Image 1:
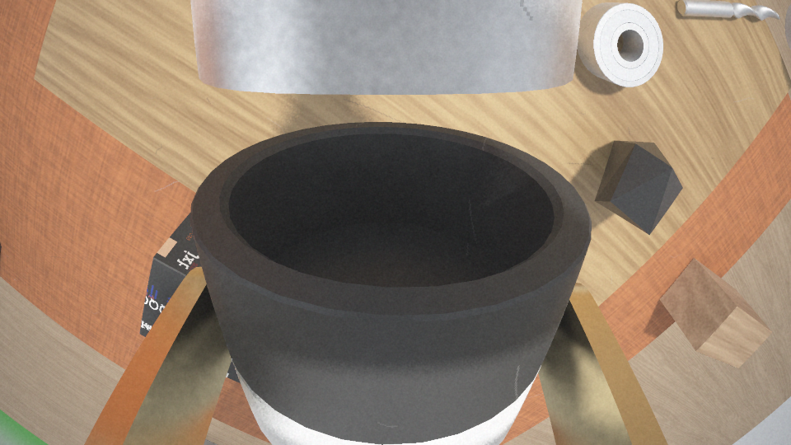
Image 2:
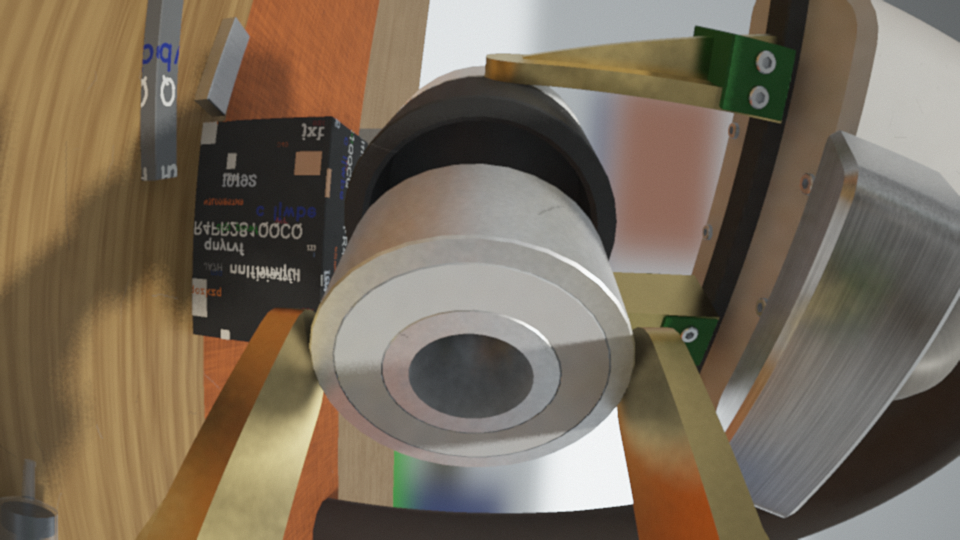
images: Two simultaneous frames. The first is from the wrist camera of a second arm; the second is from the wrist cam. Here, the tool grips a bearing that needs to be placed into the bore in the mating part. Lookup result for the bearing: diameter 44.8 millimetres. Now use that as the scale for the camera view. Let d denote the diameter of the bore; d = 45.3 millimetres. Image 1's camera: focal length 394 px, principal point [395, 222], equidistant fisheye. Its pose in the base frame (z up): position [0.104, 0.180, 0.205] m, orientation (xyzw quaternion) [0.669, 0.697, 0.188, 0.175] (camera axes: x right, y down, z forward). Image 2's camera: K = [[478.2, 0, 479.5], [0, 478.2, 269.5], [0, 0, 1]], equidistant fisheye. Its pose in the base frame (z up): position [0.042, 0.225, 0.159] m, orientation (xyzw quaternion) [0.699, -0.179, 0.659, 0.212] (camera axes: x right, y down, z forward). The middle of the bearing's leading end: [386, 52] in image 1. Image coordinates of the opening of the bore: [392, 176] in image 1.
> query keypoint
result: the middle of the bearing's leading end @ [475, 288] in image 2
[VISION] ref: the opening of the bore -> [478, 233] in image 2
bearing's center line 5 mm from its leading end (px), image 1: [386, 13]
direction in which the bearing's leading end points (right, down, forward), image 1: [-0.01, 0.85, 0.53]
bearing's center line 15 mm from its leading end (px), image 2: [472, 350]
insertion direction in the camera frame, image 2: [0.05, -0.53, 0.85]
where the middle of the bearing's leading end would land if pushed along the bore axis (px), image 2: [480, 240]
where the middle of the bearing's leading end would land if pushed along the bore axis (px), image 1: [382, 177]

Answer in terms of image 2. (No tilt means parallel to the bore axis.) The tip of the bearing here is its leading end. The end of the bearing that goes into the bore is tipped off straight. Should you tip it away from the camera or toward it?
away

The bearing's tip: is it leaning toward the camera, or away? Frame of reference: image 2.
toward

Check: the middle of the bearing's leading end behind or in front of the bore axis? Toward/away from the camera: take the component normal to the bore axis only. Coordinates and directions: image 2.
behind

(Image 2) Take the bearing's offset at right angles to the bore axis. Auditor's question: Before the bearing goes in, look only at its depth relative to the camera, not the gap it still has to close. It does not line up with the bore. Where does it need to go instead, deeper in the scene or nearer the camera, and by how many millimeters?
Nearer the camera, 1.5 mm

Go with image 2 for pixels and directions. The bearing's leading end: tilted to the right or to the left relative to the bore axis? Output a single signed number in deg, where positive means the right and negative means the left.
-1.7

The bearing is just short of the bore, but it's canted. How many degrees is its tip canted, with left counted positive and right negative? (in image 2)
+1.7°
